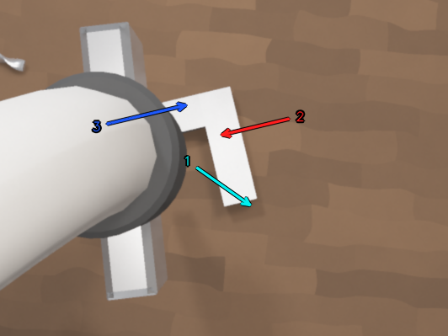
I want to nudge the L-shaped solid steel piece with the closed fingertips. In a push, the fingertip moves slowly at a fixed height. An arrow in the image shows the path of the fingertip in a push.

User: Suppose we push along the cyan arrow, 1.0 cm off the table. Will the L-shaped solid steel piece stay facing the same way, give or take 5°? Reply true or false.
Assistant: false

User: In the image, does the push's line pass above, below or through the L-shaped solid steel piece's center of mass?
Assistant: Below it

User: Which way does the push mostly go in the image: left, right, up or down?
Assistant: right

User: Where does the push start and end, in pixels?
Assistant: From (197, 168) to (249, 204)
